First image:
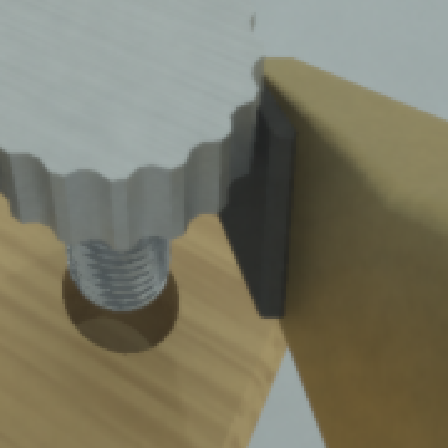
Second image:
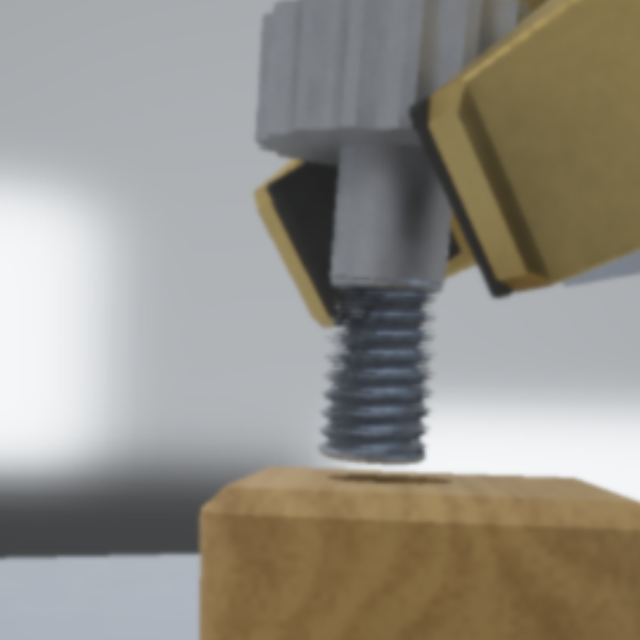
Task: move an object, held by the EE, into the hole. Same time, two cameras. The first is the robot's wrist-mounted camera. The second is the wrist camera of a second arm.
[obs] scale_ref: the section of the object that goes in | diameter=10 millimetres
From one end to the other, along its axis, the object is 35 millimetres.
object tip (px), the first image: (118,263)
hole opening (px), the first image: (120,293)
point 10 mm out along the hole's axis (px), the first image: (128,242)
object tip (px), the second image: (371,456)
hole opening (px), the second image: (389,479)
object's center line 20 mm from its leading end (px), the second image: (392,222)
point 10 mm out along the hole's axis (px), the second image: (393,366)
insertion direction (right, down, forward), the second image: [-0.03, 0.99, 0.11]
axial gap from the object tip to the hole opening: 2.0 mm
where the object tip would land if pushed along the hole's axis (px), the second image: (371,479)
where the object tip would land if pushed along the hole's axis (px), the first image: (117,273)
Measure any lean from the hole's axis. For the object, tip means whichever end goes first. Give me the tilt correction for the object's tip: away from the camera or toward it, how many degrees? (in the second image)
Toward the camera, 6°
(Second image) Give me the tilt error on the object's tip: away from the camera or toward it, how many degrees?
Away from the camera, 6°
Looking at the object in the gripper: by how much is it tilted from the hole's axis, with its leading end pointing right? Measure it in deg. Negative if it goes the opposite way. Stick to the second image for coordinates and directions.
-3
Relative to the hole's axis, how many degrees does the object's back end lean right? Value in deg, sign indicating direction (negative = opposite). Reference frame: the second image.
3
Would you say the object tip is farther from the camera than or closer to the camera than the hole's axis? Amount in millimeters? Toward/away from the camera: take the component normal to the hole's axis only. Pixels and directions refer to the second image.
1.1 mm closer
